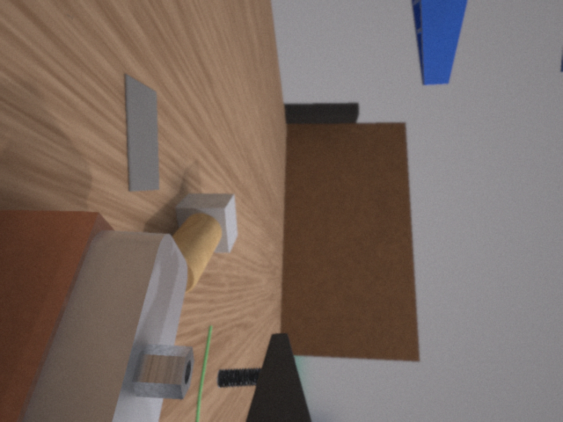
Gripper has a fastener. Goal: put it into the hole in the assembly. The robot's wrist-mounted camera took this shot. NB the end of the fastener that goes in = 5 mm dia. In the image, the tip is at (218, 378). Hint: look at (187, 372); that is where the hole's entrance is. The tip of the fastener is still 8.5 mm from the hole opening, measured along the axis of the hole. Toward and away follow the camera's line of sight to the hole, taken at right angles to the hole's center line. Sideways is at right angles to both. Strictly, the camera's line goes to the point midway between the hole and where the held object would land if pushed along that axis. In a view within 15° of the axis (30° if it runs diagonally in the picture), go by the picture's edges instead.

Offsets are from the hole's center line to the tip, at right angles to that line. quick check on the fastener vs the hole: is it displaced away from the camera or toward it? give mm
away from the camera, 2.1 mm

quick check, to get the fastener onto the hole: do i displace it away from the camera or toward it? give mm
toward the camera, 2.1 mm

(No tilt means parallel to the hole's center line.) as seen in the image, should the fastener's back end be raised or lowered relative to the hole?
it should be lowered.

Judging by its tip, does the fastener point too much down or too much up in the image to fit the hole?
down

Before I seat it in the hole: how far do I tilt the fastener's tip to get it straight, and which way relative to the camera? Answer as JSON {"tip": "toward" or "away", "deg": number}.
{"tip": "toward", "deg": 5}

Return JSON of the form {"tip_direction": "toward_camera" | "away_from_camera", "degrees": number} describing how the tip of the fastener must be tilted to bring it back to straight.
{"tip_direction": "toward_camera", "degrees": 5}
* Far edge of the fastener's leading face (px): (220, 378)
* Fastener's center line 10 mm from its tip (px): (254, 376)
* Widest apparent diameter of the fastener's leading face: 19 px
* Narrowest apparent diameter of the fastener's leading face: 4 px
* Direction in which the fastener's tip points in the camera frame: [-1.00, 0.06, 0.03]
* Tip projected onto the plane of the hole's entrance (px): (188, 376)
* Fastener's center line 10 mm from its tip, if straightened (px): (254, 380)
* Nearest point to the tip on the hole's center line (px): (218, 373)
